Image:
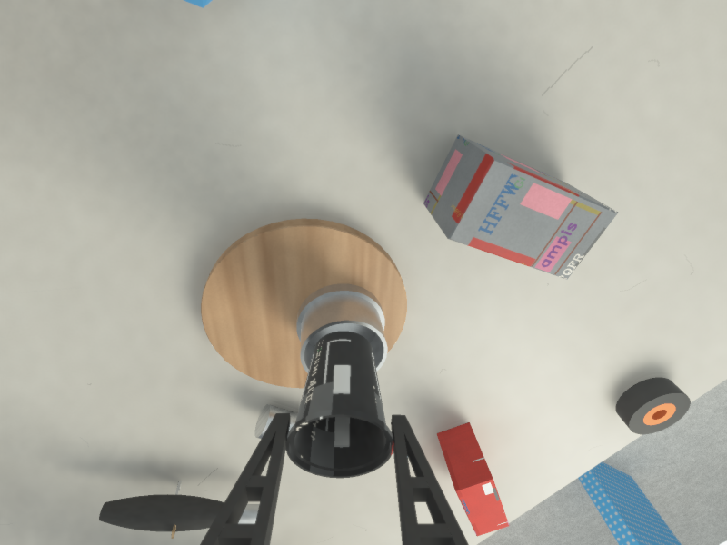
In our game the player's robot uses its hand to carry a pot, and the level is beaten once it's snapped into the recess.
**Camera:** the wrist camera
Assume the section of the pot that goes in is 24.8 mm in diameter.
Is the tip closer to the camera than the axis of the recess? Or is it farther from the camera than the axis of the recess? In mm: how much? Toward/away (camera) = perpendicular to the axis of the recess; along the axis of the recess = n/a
2.4 mm closer
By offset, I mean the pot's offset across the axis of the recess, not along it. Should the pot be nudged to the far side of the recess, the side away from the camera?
Yes
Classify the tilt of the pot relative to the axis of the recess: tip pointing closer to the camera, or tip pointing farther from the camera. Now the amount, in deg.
1° closer
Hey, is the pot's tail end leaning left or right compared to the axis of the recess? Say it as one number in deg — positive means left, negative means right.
6
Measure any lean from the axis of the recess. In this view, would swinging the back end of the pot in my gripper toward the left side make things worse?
Yes
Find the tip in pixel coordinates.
x=343, y=353
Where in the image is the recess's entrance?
x=344, y=354
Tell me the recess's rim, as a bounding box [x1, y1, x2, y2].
[304, 323, 383, 382]
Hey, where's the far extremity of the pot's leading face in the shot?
x=345, y=373
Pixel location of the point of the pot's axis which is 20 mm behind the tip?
x=342, y=391
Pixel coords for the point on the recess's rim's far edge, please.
x=347, y=382
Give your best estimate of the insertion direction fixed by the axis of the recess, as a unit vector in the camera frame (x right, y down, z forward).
[-0.13, -0.52, 0.85]
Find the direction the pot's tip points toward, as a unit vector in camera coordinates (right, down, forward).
[-0.03, -0.54, 0.84]
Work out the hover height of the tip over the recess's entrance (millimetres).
1.4
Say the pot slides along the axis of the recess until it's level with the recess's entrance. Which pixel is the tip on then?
x=343, y=350
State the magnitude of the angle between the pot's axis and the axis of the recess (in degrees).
6
